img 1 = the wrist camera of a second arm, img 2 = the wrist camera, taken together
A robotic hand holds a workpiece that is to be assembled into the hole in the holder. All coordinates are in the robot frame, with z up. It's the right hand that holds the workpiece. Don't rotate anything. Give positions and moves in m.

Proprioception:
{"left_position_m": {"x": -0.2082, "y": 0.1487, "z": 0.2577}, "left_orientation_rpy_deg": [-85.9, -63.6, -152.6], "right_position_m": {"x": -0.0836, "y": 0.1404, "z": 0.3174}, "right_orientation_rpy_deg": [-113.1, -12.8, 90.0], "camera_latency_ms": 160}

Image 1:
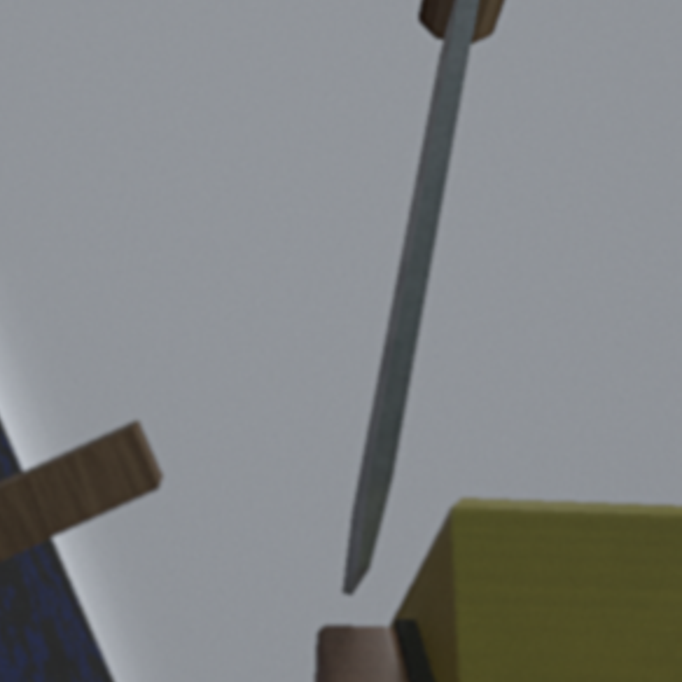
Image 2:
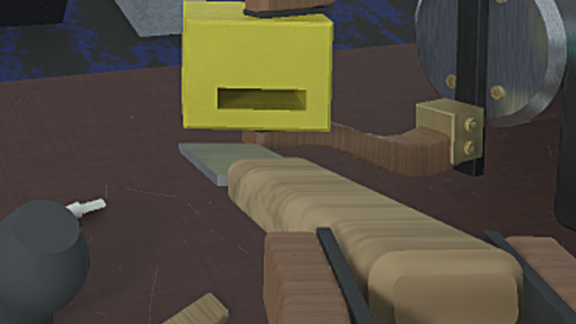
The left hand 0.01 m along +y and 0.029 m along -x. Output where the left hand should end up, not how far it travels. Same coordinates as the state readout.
{"x": -0.2372, "y": 0.1587, "z": 0.2577}

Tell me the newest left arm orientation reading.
[-85.9, -63.6, -152.6]
